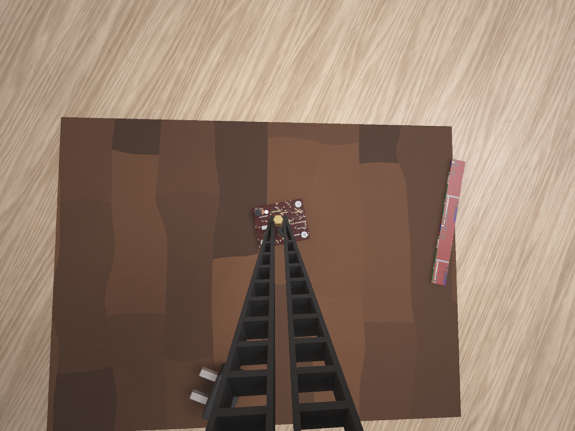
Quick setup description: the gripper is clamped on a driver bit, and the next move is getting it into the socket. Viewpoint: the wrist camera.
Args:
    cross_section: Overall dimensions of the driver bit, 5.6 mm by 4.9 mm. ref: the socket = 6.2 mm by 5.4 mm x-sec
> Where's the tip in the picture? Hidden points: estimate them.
(279, 223)

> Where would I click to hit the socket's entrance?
(284, 230)

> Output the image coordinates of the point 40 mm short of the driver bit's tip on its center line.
(278, 220)

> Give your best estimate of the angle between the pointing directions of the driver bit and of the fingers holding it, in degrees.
36.6°

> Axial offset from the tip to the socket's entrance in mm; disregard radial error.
Hard to tell from nearly end-on: about 54 to 79 mm. A look from the side would help.

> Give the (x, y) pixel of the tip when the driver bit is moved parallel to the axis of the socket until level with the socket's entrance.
(277, 224)

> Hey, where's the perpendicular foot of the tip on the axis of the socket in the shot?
(287, 231)

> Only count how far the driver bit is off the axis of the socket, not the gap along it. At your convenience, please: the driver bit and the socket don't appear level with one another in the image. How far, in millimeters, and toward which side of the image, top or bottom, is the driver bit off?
Toward the top, 6.0 mm

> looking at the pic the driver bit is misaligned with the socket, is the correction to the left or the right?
to the right

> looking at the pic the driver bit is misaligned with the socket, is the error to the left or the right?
to the left

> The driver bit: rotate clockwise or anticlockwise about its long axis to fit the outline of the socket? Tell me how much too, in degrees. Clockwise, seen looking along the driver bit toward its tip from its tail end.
Hard to tell from this view: probably between 5.0° clockwise and 37.0° anticlockwise. I'd look again from closer, or from another side.
